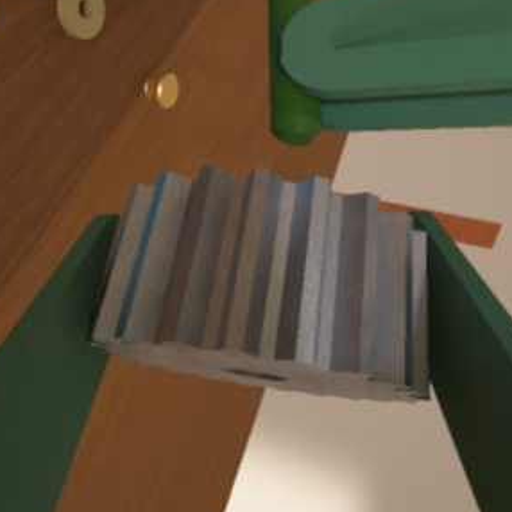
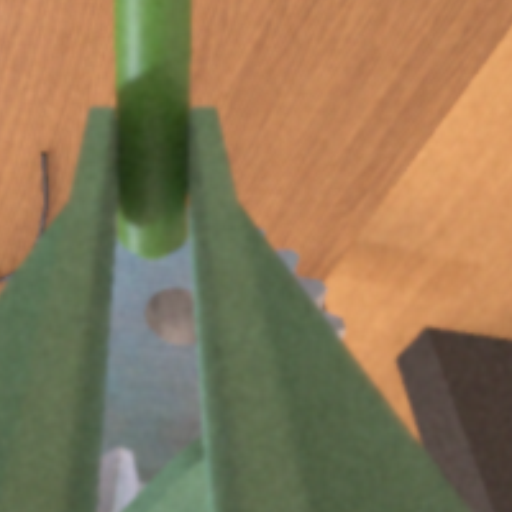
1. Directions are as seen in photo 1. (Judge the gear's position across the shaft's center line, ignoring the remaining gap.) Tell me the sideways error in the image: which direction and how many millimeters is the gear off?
Left, 4.0 mm
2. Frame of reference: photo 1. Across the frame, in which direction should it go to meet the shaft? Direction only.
right
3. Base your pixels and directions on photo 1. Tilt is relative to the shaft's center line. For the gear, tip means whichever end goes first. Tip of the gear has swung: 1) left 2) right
2
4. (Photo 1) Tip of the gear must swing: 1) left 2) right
1
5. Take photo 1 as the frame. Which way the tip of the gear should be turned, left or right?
It should be turned to the left.
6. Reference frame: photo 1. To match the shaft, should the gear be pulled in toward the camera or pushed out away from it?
Pulled in
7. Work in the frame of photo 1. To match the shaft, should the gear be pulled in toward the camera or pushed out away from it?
Pulled in
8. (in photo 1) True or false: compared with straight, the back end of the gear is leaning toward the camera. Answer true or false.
true
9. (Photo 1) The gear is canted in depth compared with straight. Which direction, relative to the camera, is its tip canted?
Away from the camera
